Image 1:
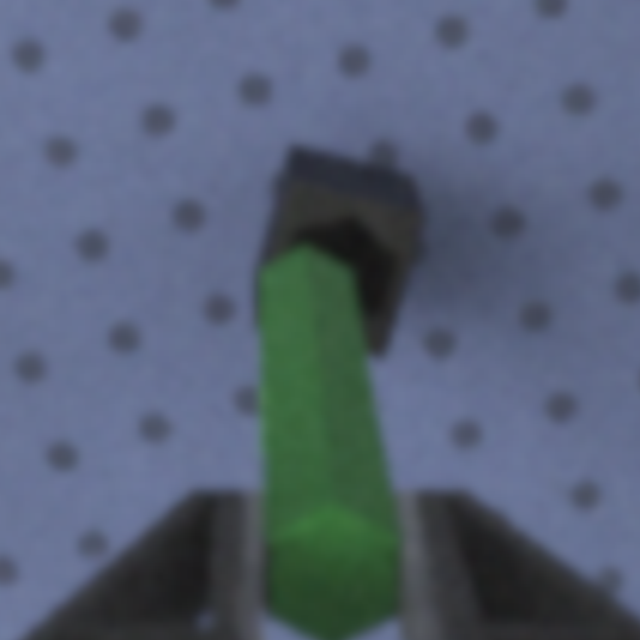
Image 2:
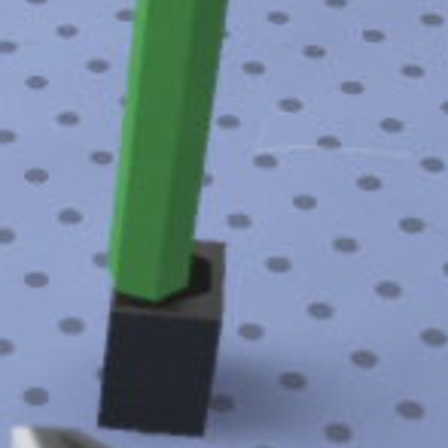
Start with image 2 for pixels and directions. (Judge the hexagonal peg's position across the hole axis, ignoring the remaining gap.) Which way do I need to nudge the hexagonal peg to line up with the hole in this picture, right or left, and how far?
Right, 3 mm
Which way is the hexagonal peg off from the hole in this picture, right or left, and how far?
Left, 3 mm
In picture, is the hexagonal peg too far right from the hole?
No
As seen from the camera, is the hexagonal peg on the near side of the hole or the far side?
near
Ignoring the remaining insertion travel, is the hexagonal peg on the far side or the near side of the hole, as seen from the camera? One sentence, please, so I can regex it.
It is on the near side.
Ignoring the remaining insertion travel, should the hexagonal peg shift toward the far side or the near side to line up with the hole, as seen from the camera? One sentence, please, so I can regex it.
It should shift toward the far side.
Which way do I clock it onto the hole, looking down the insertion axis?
Clockwise
